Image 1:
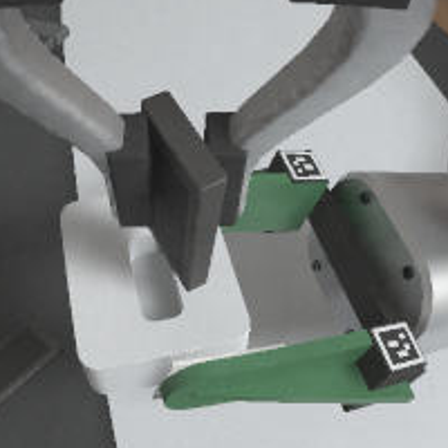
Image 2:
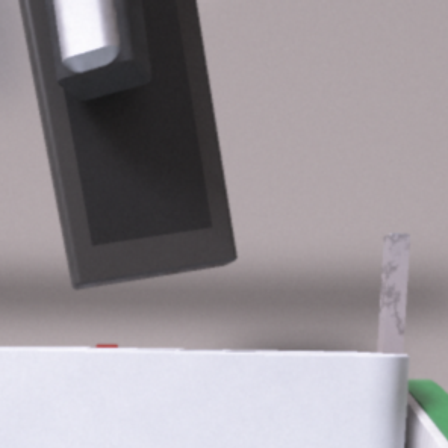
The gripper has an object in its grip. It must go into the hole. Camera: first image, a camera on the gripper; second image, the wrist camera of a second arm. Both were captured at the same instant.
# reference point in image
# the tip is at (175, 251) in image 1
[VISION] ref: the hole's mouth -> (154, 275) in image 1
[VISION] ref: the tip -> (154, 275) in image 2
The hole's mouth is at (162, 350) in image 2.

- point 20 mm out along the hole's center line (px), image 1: (149, 234)
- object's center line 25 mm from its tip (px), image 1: (178, 207)
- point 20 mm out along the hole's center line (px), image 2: (164, 218)
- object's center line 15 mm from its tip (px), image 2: (136, 170)
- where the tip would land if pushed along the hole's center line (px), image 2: (153, 350)
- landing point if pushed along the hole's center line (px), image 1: (176, 273)

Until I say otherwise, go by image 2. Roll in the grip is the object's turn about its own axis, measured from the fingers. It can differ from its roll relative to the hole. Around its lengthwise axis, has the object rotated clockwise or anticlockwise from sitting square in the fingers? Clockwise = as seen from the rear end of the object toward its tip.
anticlockwise

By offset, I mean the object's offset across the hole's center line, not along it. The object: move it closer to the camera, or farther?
Farther

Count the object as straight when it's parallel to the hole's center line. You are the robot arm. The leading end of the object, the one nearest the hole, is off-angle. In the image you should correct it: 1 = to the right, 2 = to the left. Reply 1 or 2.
2

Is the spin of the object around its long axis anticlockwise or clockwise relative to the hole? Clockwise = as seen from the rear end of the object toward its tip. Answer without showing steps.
anticlockwise

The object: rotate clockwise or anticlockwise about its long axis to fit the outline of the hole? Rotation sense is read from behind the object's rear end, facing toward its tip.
clockwise

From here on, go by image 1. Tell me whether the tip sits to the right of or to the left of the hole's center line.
right
